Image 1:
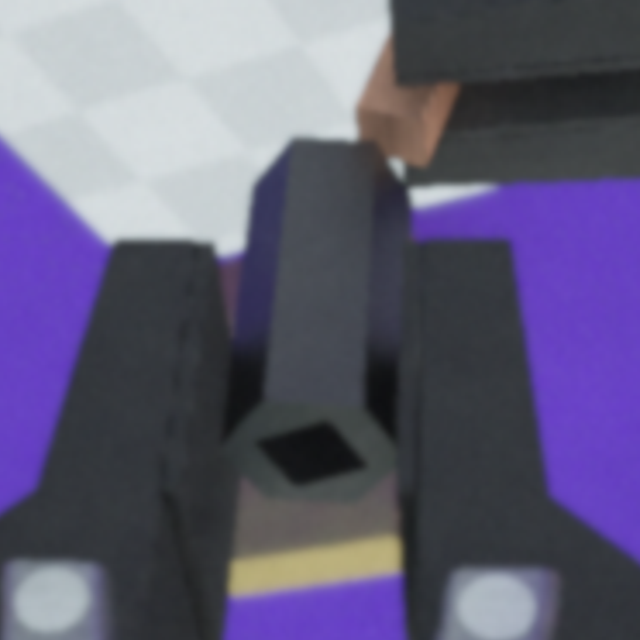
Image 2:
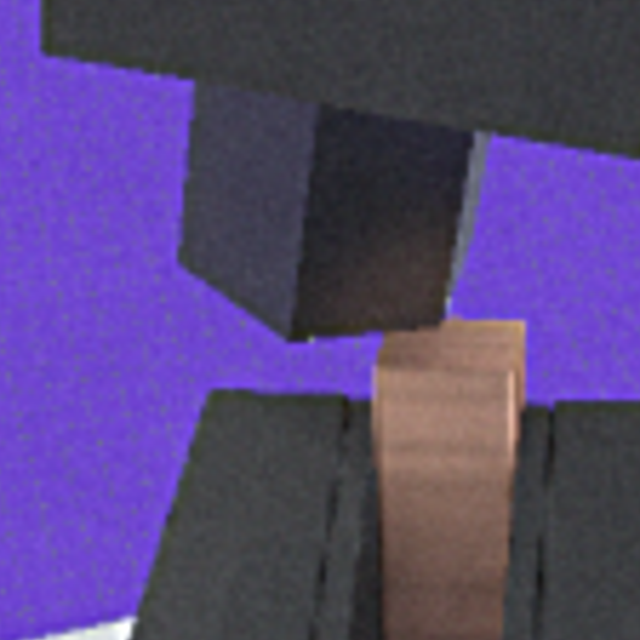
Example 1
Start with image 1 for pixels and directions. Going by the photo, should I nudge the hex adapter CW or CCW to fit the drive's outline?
Nudge it 25° CW.
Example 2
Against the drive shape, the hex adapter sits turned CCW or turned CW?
CCW
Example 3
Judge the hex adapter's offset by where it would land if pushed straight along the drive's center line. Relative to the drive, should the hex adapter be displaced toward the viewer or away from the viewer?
Toward the viewer
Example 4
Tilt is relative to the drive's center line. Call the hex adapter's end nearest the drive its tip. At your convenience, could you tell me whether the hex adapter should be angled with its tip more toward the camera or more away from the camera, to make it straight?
Toward
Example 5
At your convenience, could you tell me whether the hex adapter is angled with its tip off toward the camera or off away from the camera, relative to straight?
Away
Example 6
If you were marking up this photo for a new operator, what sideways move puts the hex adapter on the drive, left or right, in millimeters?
Right, 2.9 mm
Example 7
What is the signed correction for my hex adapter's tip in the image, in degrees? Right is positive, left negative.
13°
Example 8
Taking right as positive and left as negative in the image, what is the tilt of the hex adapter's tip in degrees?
-13°
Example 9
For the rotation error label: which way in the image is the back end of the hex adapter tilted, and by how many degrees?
Right, 13°
